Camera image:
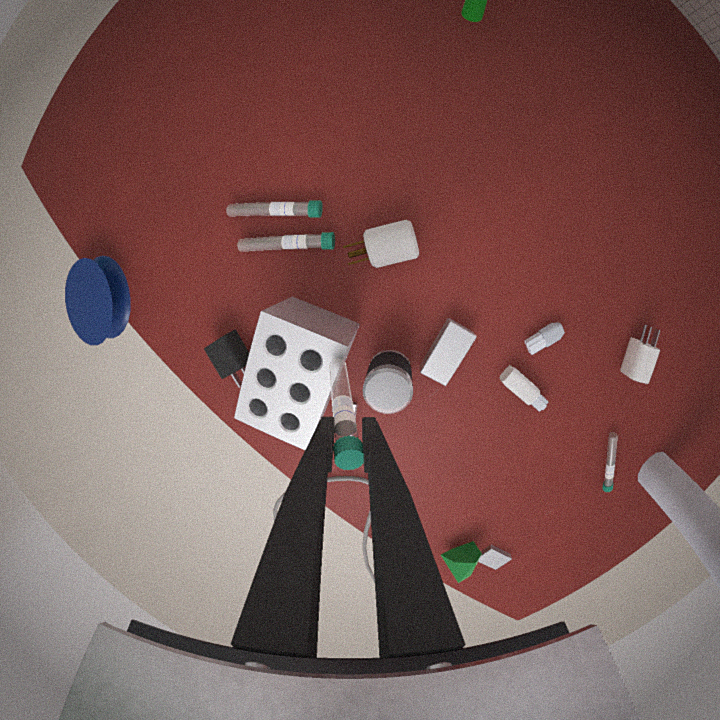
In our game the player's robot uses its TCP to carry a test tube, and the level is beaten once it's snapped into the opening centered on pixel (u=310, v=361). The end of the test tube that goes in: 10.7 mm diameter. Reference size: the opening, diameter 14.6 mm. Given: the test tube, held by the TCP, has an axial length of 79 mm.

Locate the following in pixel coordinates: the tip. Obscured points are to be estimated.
(337, 365)
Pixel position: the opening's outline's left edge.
(299, 360)
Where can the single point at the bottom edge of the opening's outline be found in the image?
(310, 371)
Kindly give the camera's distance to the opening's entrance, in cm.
21.0 cm
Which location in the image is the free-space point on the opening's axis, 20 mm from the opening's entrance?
(301, 372)
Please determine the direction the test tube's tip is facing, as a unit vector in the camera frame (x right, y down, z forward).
[-0.12, -0.50, 0.86]
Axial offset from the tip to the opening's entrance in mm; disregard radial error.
3.6 mm
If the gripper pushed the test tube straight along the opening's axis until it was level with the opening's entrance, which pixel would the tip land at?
(338, 363)
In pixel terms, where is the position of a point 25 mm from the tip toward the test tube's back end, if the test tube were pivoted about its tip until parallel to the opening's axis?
(329, 380)
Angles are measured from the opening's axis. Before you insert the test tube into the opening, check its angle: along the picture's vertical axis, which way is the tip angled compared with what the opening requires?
Up
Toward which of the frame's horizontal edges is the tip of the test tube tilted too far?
Toward the top edge
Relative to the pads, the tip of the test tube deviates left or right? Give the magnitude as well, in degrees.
6° left
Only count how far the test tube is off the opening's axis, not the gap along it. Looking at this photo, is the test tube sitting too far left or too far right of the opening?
It's sitting too far right.
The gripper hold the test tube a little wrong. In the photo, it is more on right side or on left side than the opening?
Right side
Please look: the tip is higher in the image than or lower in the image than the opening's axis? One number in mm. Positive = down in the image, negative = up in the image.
0.7
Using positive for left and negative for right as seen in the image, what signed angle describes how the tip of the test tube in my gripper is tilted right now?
14°
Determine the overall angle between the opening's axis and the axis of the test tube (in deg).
18
